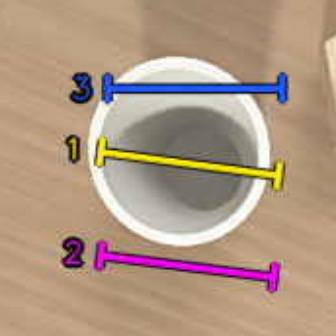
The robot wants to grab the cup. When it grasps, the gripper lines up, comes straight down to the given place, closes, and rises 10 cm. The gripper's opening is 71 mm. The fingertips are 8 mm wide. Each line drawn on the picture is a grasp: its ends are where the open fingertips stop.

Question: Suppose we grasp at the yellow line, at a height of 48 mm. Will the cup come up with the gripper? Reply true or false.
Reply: true
